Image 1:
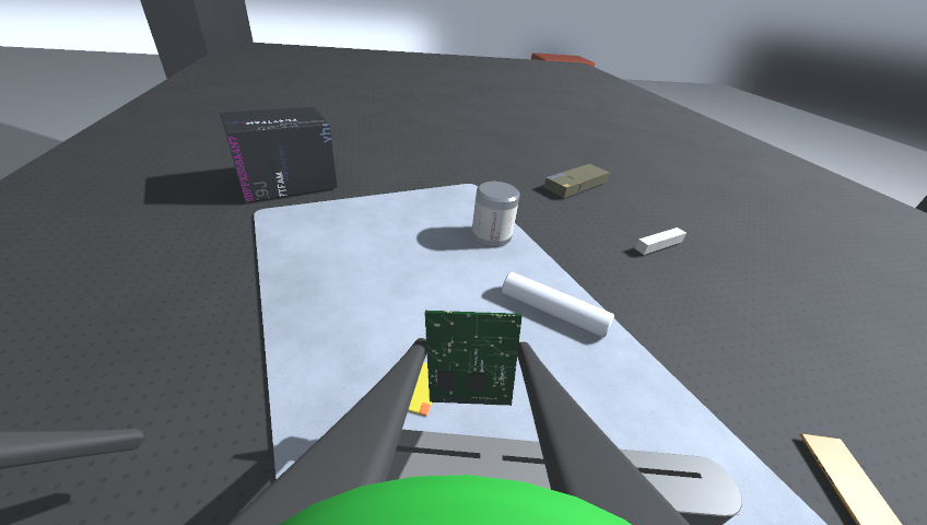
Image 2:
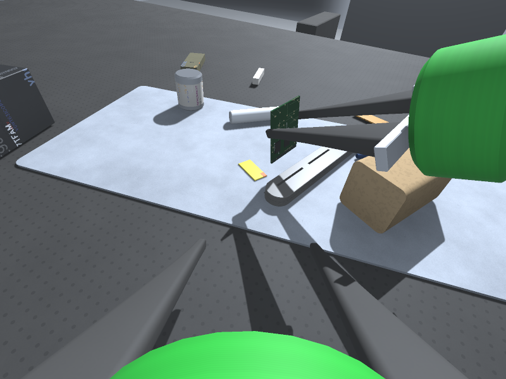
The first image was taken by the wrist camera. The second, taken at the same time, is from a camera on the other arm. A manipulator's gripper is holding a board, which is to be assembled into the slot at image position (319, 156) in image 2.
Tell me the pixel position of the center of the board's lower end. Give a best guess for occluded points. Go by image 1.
[470, 402]

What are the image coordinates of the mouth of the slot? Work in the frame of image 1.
[546, 461]

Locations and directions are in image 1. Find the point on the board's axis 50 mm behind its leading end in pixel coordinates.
[472, 322]

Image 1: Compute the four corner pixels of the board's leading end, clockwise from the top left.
[430, 399], [511, 403], [511, 405], [429, 402]

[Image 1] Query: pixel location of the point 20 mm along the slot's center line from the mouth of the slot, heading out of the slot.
[557, 438]

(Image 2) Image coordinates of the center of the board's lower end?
[283, 154]

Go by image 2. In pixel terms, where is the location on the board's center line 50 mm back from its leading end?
[285, 108]

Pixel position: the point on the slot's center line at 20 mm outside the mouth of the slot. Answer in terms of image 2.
[323, 140]

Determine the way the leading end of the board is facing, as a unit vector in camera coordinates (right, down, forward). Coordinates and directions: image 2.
[0.05, 0.73, 0.68]

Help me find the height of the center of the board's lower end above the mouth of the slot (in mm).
7.2 mm

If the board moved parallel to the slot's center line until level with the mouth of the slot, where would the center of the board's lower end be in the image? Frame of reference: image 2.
[282, 160]

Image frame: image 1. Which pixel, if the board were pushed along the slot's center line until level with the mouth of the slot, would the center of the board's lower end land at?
[469, 411]

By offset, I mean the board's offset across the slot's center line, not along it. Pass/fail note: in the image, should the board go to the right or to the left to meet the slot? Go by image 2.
To the right

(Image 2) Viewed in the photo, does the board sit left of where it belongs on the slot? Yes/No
Yes

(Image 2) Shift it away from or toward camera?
Away

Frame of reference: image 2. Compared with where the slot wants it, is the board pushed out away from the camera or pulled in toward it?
Pulled in

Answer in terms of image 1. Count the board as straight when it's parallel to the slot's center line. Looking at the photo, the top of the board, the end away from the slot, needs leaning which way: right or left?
right

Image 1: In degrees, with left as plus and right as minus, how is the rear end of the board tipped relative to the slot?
+6°
